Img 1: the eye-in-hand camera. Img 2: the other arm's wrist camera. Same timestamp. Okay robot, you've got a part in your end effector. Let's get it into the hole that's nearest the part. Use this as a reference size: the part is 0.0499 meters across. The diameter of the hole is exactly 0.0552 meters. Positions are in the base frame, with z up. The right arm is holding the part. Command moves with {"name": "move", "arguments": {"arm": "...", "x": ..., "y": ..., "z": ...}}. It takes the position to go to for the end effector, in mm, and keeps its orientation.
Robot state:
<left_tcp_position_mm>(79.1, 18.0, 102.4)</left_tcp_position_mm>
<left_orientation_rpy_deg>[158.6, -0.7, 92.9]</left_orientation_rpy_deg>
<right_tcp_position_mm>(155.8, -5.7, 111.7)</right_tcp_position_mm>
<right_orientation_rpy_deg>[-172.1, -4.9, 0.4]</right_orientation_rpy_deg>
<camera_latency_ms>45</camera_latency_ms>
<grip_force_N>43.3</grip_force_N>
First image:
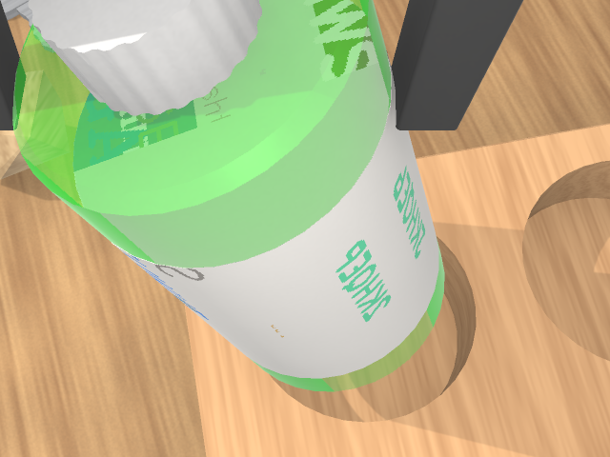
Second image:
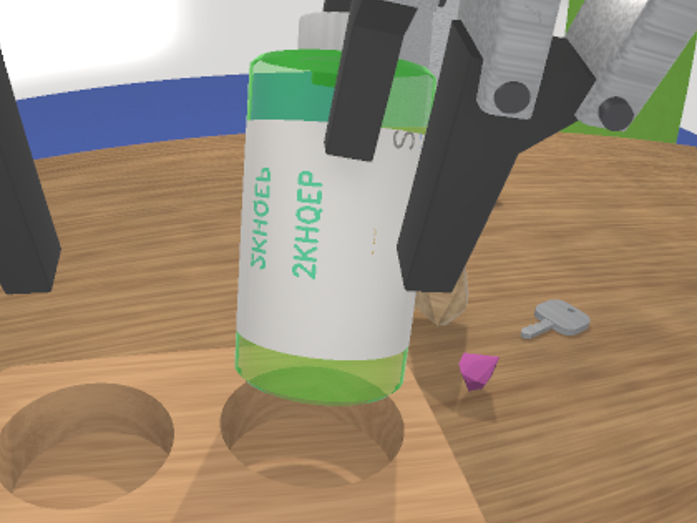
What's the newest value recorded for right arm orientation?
[-172.1, -4.9, 0.4]
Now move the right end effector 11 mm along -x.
{"name": "move", "arguments": {"arm": "right", "x": 144.8, "y": -5.7, "z": 111.7}}
